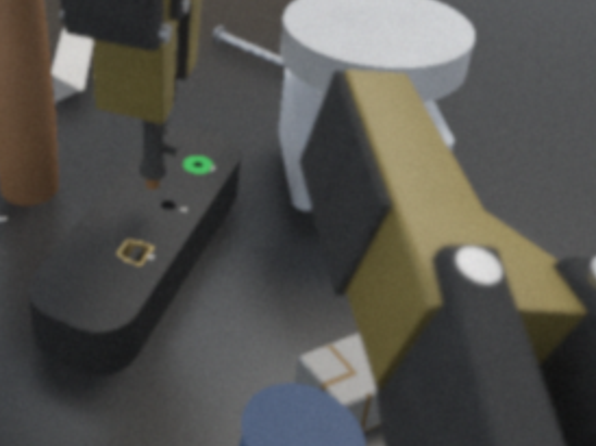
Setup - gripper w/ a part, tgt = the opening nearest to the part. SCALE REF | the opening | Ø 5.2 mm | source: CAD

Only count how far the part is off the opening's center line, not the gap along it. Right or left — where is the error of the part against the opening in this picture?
Left
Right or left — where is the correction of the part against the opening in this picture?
Right
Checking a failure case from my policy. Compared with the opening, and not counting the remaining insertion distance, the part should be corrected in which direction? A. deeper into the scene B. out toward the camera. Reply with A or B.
A
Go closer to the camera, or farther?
Farther.
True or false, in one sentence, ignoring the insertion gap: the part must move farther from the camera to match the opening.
True, it must move farther from the camera.
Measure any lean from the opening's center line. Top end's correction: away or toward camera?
away
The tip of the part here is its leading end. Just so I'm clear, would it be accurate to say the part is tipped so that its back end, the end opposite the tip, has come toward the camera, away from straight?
Yes
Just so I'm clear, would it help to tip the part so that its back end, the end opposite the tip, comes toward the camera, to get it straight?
No
